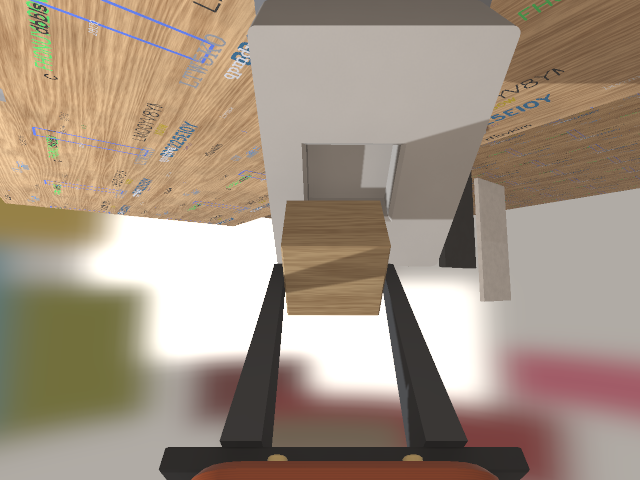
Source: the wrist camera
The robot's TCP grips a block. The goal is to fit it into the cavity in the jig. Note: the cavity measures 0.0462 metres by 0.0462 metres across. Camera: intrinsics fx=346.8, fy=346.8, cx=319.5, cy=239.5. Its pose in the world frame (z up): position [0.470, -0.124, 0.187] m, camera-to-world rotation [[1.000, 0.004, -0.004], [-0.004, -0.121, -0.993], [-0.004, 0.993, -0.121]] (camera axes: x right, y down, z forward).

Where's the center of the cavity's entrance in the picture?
[350, 186]
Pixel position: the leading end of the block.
[332, 235]
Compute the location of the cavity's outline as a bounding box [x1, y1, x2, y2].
[305, 146, 401, 218]
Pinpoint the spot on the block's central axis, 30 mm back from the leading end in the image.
[334, 278]
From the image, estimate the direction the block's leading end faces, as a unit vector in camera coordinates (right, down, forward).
[0.00, -0.64, 0.76]
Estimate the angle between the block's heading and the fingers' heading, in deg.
1°
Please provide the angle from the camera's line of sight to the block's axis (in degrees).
40°
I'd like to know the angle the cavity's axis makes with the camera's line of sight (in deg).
37°
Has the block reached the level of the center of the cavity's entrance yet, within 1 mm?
No
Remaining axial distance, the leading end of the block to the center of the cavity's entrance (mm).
23.7 mm
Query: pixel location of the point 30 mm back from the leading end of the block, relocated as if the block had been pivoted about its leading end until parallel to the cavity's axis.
[333, 282]
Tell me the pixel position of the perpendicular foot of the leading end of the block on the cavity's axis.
[353, 215]
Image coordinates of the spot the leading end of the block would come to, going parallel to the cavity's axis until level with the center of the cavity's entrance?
[331, 205]
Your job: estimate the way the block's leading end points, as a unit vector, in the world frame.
[-0.01, -0.68, -0.73]
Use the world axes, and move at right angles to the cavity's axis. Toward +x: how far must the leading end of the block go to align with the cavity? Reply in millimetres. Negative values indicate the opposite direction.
9.9
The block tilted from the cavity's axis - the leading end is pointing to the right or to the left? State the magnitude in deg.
Left, 1°
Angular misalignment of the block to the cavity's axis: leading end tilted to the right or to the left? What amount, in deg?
Left, 1°
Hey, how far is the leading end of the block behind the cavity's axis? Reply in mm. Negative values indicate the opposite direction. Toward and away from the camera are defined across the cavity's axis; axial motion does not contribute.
12.7
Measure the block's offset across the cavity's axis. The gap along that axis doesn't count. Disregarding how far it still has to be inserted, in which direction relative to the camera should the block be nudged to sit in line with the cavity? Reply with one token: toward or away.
toward
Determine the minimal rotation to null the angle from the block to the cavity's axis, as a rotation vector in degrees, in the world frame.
[5, 0, 0]
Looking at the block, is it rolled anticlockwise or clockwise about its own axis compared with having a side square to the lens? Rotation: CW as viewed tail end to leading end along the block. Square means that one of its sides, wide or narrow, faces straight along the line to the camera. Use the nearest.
Clockwise
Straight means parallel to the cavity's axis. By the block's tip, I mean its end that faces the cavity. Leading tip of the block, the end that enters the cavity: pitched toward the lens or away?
Away
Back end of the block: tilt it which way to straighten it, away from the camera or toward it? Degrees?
Away from the camera, 5°
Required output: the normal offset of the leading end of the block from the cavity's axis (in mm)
16.9 mm
